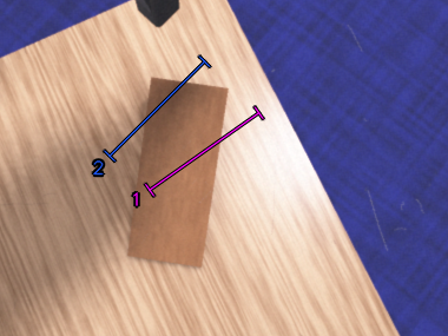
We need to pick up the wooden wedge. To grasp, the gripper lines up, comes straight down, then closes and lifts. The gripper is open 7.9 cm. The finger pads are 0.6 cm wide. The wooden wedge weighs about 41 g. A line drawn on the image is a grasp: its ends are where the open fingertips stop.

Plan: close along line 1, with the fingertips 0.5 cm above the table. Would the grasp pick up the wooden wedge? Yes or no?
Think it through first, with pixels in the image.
Open fingertips: (149, 190) and (258, 112)
Way in: a finger hits the wooden wedge at (143, 184).
Answer: No
